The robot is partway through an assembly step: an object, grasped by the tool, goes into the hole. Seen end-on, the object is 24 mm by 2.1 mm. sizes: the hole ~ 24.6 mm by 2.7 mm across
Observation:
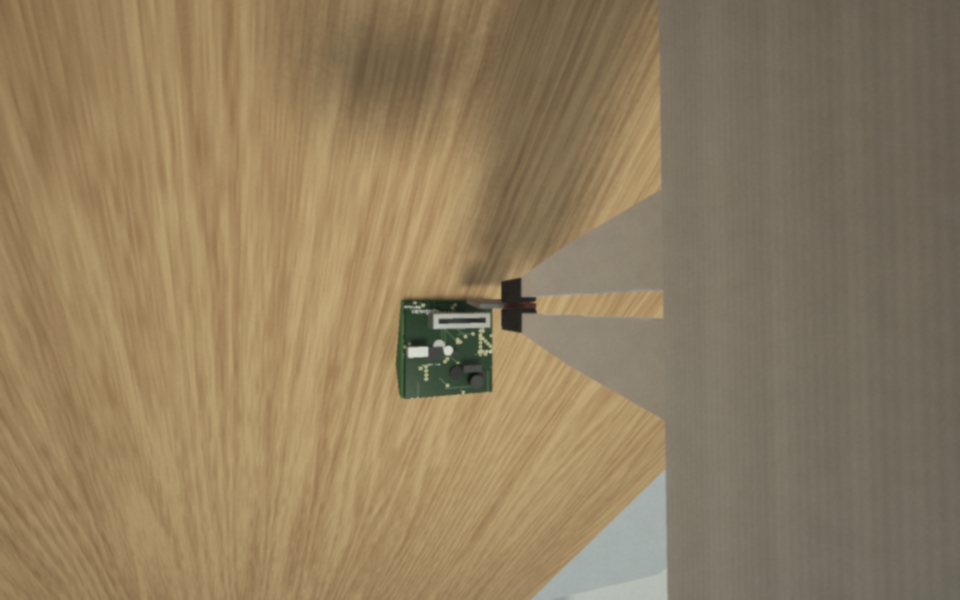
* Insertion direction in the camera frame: [-0.32, 0.01, 0.95]
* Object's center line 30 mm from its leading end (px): [507, 305]
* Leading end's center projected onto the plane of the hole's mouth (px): [486, 301]
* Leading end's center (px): [490, 301]
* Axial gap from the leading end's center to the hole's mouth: 5.9 mm

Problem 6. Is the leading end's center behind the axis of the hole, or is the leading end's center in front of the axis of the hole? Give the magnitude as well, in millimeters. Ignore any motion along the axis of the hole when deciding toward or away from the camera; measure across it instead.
Behind, 11.7 mm

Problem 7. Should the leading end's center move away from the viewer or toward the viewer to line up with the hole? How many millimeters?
Toward, 11.7 mm

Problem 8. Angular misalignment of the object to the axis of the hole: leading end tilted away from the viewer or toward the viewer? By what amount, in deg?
Away, 6 deg

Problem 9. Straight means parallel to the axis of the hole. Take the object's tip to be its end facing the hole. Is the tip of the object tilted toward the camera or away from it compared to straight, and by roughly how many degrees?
Away from the camera, 6°
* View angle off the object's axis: 14 deg
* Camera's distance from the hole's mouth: 18.6 cm

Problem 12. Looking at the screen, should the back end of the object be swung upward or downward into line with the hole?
upward

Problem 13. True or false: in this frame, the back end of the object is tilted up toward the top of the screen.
False
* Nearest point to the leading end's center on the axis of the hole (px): [466, 321]
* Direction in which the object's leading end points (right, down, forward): [-0.20, -0.06, 0.98]
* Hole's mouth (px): [462, 320]
